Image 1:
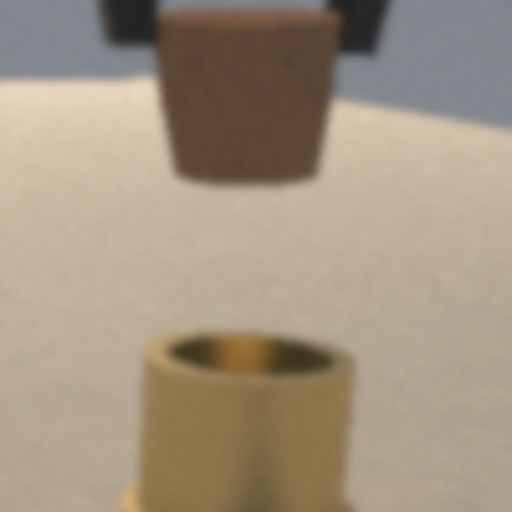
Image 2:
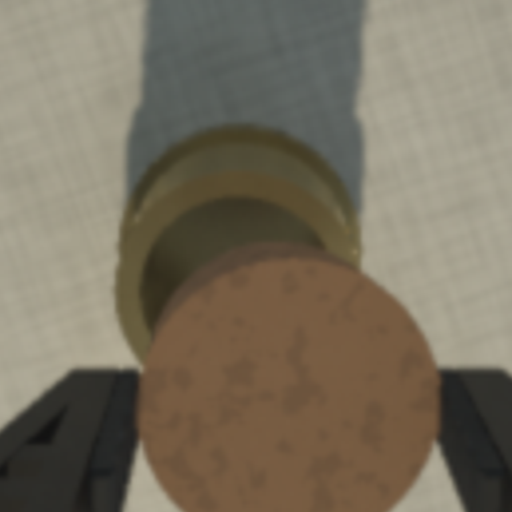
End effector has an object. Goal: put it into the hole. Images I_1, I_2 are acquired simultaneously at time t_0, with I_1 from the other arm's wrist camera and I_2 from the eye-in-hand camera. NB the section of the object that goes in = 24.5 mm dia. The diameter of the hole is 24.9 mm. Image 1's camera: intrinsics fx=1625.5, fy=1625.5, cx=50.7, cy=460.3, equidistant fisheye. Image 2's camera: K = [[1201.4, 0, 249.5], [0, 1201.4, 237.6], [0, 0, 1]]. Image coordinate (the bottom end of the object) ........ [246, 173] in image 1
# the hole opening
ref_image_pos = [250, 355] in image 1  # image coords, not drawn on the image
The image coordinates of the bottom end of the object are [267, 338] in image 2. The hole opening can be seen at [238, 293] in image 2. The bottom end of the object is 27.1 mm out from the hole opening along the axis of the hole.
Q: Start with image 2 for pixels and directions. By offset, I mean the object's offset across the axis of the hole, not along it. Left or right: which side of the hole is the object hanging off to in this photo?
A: right
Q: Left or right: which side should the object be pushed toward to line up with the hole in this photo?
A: left
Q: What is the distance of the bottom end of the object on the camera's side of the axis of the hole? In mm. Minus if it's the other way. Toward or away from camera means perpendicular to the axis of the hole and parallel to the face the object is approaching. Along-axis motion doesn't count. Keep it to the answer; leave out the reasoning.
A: 2.8
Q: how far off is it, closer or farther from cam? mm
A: closer, 2.8 mm
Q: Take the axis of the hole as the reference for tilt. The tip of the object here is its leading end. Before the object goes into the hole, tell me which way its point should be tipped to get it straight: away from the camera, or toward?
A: Toward
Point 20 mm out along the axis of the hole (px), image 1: [258, 219]
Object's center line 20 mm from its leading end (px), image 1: [245, 31]
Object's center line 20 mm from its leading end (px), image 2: [287, 400]
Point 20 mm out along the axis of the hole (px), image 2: [236, 343]
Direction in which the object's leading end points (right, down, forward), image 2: [-0.07, -0.18, 0.98]
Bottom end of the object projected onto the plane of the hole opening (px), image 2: [264, 272]
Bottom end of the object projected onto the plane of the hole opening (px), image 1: [235, 360]
